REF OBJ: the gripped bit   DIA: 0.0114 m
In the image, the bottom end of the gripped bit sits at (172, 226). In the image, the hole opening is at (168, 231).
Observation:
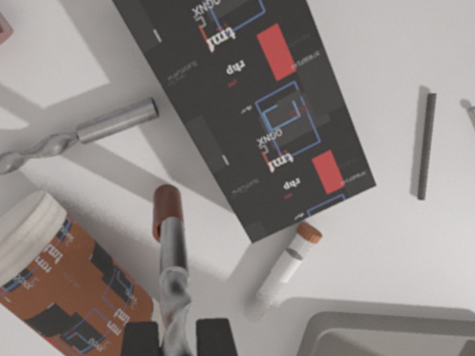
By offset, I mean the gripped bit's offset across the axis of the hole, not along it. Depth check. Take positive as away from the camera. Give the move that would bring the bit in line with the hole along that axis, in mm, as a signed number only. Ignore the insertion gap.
+5.1
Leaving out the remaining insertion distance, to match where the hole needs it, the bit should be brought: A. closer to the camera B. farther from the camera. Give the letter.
B
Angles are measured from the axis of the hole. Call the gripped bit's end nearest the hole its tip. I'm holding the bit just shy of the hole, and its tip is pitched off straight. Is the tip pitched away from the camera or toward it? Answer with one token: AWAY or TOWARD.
AWAY
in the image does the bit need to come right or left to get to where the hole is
left
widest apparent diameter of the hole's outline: 25 px
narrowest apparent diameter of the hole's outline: 21 px
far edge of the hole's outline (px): (169, 241)
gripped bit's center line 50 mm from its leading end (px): (175, 292)
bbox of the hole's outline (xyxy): [156, 220, 181, 241]
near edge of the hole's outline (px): (168, 220)
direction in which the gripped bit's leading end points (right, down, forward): [0.00, -0.31, 0.95]
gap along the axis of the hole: 4.0 mm
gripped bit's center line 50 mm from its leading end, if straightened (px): (177, 303)
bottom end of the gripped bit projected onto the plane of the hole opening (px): (172, 222)
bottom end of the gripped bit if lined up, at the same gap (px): (168, 236)
